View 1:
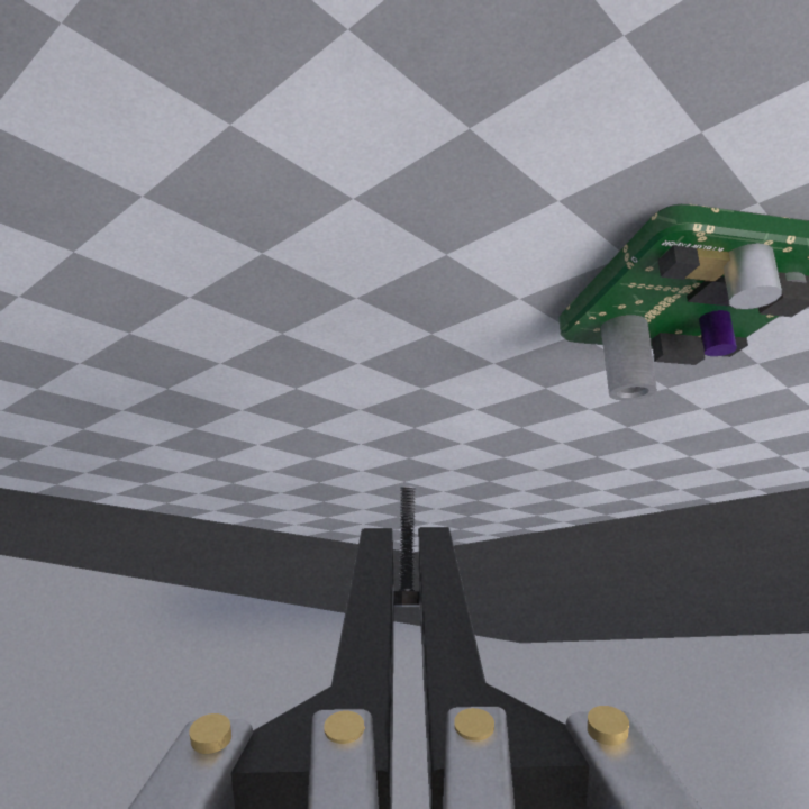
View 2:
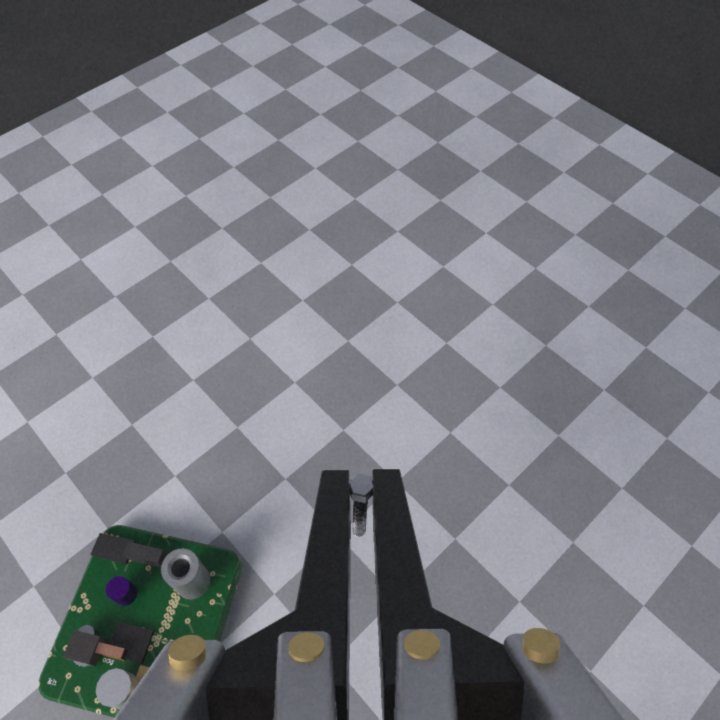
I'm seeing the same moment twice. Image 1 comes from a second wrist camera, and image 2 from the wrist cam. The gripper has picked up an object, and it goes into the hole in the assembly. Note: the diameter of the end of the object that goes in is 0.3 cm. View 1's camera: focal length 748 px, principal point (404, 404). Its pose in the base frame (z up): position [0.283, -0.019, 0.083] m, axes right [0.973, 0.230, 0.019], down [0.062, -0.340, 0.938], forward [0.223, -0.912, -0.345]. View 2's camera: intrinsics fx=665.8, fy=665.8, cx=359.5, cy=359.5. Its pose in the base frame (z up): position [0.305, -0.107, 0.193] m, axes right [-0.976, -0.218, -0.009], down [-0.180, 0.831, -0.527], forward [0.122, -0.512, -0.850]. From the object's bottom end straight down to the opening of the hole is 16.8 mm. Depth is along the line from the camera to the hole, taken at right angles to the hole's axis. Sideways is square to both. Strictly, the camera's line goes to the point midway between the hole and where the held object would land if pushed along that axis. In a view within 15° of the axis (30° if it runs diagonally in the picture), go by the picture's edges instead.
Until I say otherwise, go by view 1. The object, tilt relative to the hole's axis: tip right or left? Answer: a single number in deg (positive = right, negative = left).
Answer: 3

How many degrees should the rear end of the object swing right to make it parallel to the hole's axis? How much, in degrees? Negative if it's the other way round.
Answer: 3

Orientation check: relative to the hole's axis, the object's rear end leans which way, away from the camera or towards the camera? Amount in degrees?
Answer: Away, 6°

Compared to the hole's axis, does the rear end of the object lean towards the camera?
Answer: No

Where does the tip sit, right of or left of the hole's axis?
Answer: Left

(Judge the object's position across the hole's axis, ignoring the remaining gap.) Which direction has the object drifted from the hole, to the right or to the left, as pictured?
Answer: It has drifted to the left.

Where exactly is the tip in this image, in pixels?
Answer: (408, 486)

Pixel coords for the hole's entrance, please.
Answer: (632, 392)

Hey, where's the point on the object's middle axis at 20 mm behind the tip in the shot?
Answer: (406, 598)

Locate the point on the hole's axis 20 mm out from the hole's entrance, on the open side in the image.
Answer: (646, 496)

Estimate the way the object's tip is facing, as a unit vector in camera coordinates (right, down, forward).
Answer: [0.01, -0.97, 0.23]

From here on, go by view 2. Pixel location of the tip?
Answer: (359, 530)

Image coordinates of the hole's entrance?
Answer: (179, 567)

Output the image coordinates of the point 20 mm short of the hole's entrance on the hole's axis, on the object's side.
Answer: (157, 542)

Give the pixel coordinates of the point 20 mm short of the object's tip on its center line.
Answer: (361, 487)

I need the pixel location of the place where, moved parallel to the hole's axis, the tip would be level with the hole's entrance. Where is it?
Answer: (359, 552)

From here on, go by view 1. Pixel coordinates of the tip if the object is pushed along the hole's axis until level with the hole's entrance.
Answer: (406, 401)
